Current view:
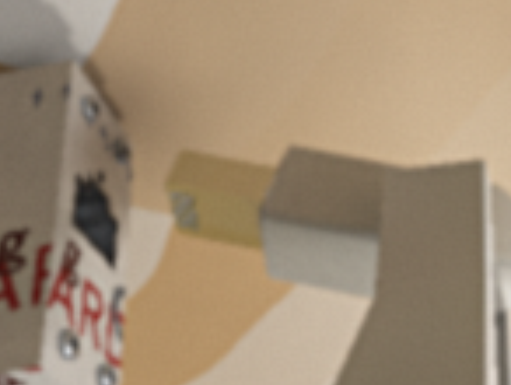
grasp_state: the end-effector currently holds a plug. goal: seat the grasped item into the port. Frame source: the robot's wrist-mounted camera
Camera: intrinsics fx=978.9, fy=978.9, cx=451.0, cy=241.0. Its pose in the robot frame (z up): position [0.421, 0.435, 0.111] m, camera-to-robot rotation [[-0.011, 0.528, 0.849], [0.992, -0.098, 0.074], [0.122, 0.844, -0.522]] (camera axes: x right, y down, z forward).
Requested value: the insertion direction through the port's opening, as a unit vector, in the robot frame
[0.15, -0.99, 0.00]
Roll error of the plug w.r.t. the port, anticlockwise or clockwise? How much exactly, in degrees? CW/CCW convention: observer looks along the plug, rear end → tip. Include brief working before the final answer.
Across its tip, its midline runs from x=167, y=213 to x=189, y=170
Matched to the port, that would run from x=167, y=216 to x=188, y=167
So it's rolled about 8° clockwise
=> Clockwise, 8°
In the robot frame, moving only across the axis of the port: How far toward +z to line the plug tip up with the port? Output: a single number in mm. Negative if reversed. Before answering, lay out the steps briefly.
Move toward the bottom of the picture ≈ 2.3 mm, along [0.59, 0.09, 0.80]
Move away from the viewer ≈ 2.3 mm, along [0.79, 0.12, -0.60]
z: 2.3 × 0.8 + 2.3 × -0.6 = 0.5 mm
=> 0.5
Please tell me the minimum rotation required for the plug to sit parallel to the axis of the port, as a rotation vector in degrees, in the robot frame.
[-19, -3, 10]
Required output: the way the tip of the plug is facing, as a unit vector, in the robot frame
[-0.03, -0.95, -0.32]
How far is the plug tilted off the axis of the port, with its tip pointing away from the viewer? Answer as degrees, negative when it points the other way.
3
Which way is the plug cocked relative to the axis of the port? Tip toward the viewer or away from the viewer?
Away
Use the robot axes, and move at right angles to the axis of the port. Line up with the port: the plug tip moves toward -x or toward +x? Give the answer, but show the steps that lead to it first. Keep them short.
Move toward the bottom of the picture ≈ 2.3 mm, along [0.59, 0.09, 0.80]
Move away from the viewer ≈ 2.3 mm, along [0.79, 0.12, -0.60]
x: 2.3 × 0.59 + 2.3 × 0.79 = 3.2 mm
=> +x
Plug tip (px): x=178, y=191
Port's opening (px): x=96, y=222
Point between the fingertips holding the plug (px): x=451, y=228
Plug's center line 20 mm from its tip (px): x=310, y=218
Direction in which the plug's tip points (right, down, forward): [-0.98, -0.20, 0.07]
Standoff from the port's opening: 14.0 mm
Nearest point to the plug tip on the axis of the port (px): x=186, y=205
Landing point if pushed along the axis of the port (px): x=86, y=208
